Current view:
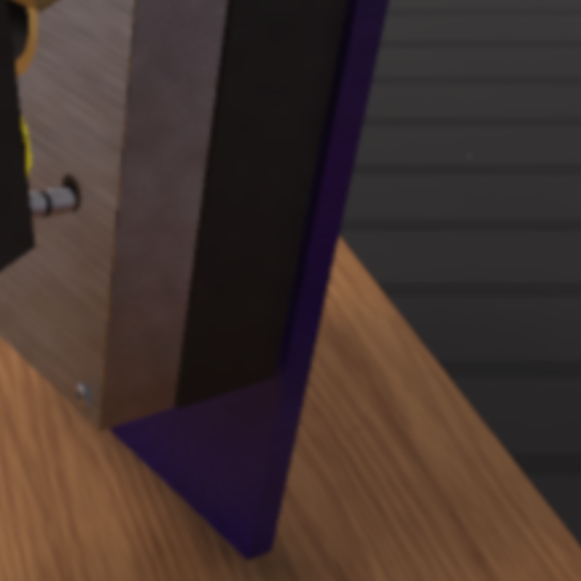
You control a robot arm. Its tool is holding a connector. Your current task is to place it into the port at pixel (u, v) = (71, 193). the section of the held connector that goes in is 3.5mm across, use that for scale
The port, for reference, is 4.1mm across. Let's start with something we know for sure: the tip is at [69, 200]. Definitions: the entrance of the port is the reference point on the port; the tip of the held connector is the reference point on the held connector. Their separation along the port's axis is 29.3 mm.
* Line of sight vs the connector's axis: 52 degrees
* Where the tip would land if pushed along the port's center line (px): [241, 158]
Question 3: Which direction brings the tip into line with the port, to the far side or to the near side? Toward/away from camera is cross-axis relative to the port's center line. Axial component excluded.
Far side
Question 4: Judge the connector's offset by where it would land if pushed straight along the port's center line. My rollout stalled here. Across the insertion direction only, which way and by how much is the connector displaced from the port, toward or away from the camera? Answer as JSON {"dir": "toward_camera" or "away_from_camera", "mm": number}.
{"dir": "toward_camera", "mm": 50.0}
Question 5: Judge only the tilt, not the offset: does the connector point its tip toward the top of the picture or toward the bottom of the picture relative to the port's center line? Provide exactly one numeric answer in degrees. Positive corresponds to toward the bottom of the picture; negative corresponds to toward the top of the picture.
4
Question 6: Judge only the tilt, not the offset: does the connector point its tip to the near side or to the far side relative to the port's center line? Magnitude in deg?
Hard to tell from this view: probably between 13 degrees to the near side and 24 degrees to the far side. A closer look or another angle would help.
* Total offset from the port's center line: 50.1 mm
